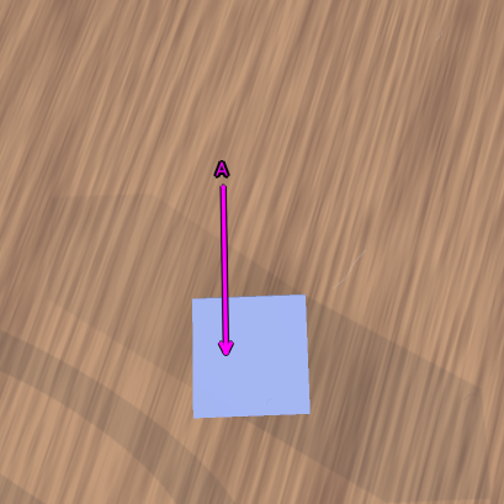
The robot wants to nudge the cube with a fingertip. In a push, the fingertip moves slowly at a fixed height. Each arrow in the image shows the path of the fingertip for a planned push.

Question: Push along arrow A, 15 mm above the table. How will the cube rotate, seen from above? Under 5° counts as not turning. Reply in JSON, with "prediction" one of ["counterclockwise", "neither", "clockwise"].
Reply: {"prediction": "counterclockwise"}
